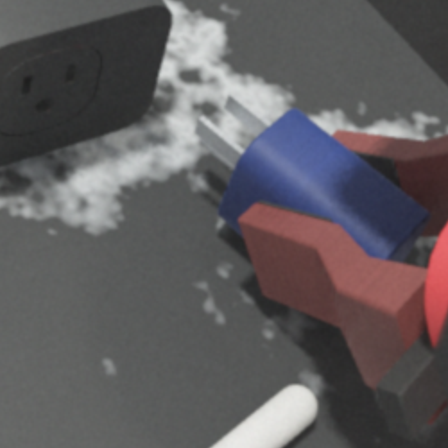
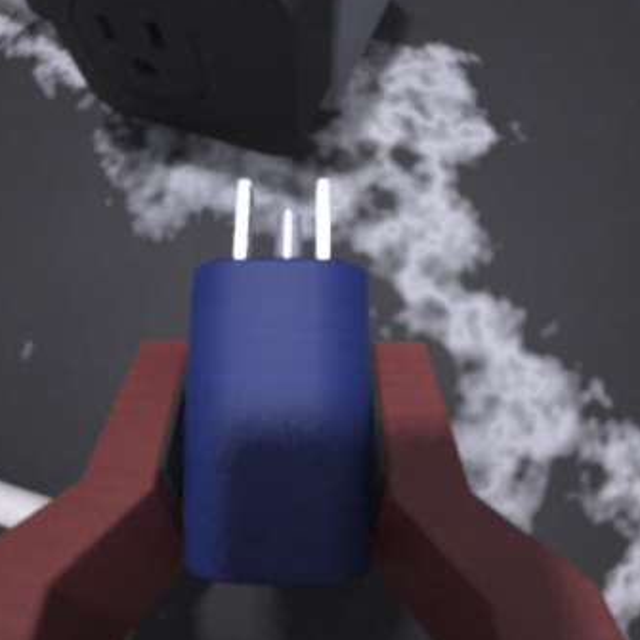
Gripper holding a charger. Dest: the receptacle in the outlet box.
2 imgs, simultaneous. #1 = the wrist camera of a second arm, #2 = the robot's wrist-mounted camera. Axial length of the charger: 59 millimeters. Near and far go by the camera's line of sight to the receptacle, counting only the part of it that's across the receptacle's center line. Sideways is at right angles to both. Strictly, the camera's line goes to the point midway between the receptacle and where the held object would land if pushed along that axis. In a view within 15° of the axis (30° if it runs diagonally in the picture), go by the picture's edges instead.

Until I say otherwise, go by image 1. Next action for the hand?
Swing the charger's back end 17.5° left and 11.1° closer to the camera, pivoting on its tip. Shift the charger 32.8 mm left and 25.6 mm closer to the camera. Then slide it straight in.
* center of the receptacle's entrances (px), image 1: (47, 92)
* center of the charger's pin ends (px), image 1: (208, 122)
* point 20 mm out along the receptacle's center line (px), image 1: (79, 149)
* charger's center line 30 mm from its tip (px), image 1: (295, 194)
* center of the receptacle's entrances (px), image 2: (137, 50)
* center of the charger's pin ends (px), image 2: (287, 200)
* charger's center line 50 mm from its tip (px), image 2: (282, 497)
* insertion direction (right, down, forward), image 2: [0.35, -0.89, 0.29]
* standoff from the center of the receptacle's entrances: 18.7 mm
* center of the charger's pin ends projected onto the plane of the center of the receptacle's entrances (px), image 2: (324, 120)
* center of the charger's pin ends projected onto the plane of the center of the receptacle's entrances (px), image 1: (175, 72)
